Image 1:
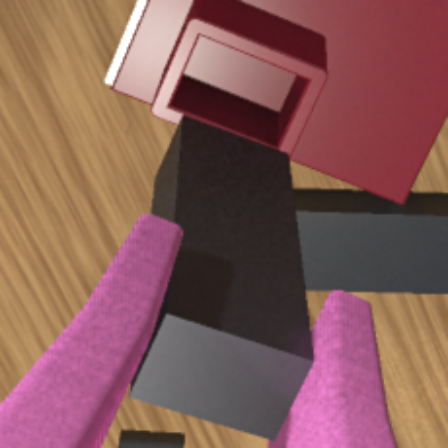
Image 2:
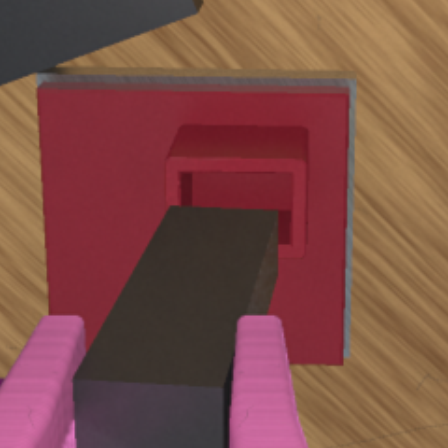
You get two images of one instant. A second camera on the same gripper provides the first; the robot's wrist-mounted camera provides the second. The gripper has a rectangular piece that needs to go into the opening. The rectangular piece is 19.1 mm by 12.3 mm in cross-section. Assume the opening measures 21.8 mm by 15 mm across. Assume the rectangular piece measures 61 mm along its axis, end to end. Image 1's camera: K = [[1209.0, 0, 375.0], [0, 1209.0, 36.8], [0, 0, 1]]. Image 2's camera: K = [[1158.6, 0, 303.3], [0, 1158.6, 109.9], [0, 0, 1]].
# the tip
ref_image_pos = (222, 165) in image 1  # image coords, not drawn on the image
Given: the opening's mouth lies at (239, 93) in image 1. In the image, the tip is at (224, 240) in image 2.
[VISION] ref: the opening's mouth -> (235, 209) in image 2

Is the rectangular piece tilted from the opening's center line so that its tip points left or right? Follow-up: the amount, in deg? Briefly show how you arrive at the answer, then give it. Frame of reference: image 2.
Tip at (224, 240)
50 mm back along its center line: (165, 383)
If it were straight, that would be at (192, 385)
The difference has a component of 26.3 px left
At about 7.44 px/mm, that's 26.3 / 7.44 = 3.5 mm
Its tail end leans asin(3.5 / 50) = 4° that way, so its tip points right
=> right, 4°
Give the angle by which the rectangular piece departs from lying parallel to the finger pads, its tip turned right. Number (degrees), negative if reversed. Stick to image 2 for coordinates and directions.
+6
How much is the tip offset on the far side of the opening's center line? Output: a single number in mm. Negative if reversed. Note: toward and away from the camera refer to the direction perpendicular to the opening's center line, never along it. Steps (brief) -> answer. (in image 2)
Image 2: tip at (224, 240), opening at (235, 209)
Image 1: tip at (222, 165), opening at (239, 93)
Let g be the gap along the axis, d the offset away from image 2's camera, and s the offset to the right in image 2
s ≈ -0.9 mm
In image 2 it looks 5.7 mm out along the axis: 0.37 g + 0.93 d = 5.7
In image 1 it looks 12.3 mm out along the axis: 0.35 g - 0.84 d - 0.41 s = 12.3
Solving: g = 25.0 mm, d = -3.8 mm
=> -3.8
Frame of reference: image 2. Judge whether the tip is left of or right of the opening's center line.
left
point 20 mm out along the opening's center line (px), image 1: (232, 133)
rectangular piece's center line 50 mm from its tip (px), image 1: (222, 330)
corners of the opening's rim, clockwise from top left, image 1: (199, 36), (308, 80), (277, 148), (169, 106)
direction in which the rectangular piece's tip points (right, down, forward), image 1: [-0.12, -0.33, 0.94]
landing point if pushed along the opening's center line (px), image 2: (235, 190)
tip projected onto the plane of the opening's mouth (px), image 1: (231, 111)
